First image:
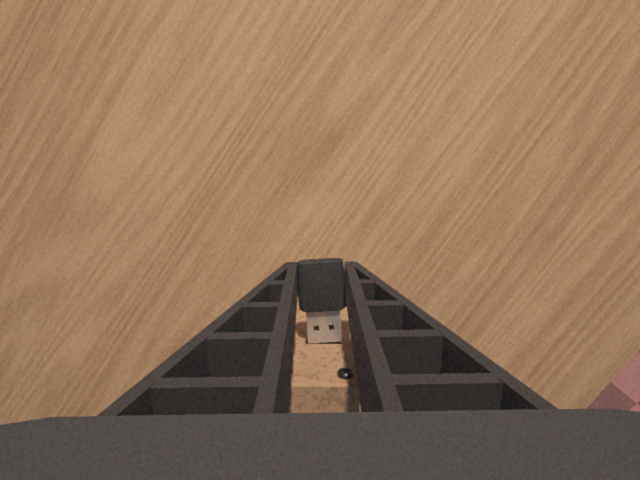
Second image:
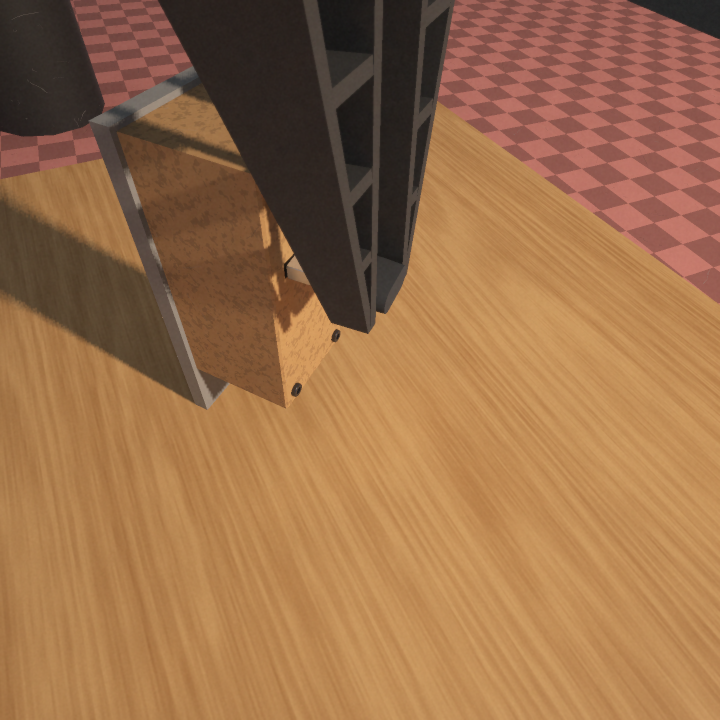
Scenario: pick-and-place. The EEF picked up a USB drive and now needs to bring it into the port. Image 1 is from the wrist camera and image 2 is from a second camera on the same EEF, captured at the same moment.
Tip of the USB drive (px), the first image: (324, 340)
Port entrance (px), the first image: (323, 341)
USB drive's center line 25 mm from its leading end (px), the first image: (320, 272)
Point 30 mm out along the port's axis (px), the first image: (322, 259)
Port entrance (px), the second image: (296, 258)
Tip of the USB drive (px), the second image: (296, 258)
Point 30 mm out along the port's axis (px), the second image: (395, 294)
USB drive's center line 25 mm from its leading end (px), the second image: (381, 284)
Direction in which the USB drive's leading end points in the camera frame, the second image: [-0.92, -0.32, 0.23]
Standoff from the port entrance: 0 mm
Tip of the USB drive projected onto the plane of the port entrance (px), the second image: (295, 258)
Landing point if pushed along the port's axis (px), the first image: (324, 341)

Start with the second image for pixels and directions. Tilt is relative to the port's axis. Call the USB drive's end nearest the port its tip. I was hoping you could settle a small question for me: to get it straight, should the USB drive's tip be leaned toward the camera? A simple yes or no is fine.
No

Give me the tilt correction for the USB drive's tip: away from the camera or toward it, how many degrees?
Away from the camera, 2°

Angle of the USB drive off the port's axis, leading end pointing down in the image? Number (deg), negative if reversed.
2

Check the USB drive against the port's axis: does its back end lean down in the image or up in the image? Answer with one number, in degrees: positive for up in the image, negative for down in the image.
2

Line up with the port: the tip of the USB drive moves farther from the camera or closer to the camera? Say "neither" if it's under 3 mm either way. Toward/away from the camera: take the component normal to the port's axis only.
neither

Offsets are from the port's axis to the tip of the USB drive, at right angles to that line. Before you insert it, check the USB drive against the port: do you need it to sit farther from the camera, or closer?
Farther

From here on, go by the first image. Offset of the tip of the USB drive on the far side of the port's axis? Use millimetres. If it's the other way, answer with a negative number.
-1

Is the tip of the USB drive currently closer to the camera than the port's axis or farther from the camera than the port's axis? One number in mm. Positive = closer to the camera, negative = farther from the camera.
1
